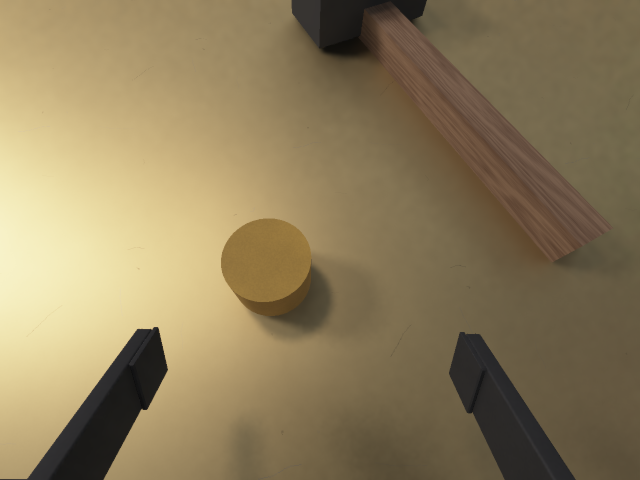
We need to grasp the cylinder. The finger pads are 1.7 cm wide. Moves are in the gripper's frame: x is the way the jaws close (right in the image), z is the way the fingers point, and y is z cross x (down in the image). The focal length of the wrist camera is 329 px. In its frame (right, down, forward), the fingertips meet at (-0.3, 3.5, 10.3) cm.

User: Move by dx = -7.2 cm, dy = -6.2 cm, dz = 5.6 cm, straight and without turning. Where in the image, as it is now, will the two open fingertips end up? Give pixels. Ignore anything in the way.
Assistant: (6, 115) and (245, 122)

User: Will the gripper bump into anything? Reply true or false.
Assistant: false

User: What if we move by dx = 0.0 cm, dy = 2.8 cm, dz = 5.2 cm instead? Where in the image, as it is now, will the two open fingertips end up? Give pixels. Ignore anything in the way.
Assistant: (218, 315) and (402, 318)

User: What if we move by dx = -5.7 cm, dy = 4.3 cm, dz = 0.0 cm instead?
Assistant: (24, 437) and (276, 439)

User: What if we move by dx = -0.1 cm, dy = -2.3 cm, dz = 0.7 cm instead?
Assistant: (155, 274) and (455, 280)

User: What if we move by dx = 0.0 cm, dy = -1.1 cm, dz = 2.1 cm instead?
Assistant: (182, 281) and (438, 286)

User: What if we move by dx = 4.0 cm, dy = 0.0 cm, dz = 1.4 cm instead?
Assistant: (294, 322) and (548, 326)

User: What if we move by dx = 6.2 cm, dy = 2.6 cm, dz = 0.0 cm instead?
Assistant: (356, 408) and (612, 411)

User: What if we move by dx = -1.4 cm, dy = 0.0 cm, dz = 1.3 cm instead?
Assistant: (138, 320) and (398, 324)
